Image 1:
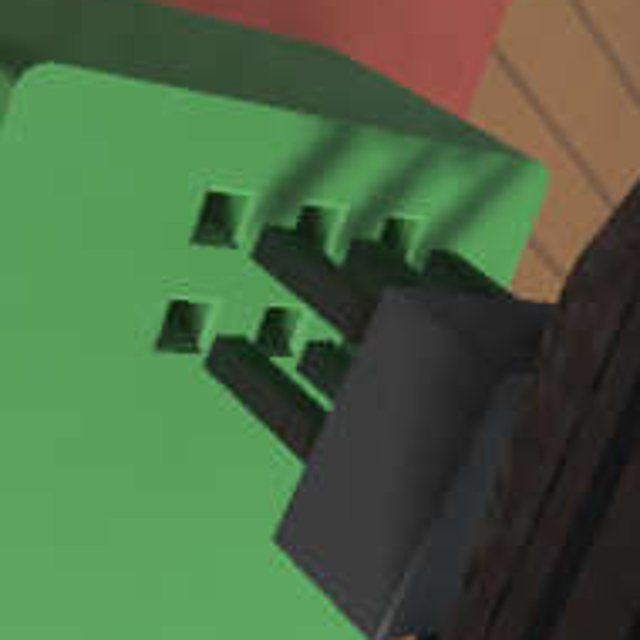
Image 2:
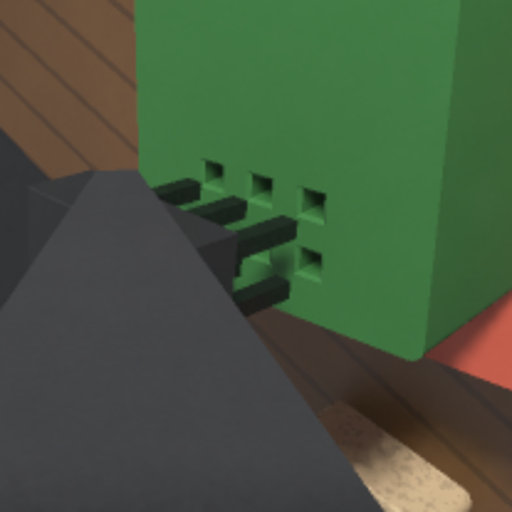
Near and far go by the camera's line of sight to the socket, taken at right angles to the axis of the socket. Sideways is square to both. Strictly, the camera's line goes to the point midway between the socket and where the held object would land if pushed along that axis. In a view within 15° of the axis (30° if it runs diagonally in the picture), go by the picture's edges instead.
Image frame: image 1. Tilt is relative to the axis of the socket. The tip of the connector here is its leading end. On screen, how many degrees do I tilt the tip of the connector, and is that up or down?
2°, down
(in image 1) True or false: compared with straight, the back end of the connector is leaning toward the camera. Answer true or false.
false
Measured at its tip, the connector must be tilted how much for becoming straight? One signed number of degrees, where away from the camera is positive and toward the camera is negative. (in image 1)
+5°
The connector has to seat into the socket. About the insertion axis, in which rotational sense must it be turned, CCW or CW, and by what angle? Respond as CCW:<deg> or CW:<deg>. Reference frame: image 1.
CCW:2
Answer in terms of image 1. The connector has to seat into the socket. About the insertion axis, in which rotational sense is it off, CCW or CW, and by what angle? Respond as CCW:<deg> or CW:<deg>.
CW:2
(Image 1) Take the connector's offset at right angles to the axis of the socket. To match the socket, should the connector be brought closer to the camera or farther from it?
Farther
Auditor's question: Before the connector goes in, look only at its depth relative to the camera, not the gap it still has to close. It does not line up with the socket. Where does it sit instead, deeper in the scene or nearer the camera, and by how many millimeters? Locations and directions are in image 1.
Nearer the camera, 1.3 mm
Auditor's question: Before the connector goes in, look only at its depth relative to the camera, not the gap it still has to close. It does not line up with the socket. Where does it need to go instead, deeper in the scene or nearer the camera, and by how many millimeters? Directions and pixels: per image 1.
Deeper in the scene, 1.3 mm
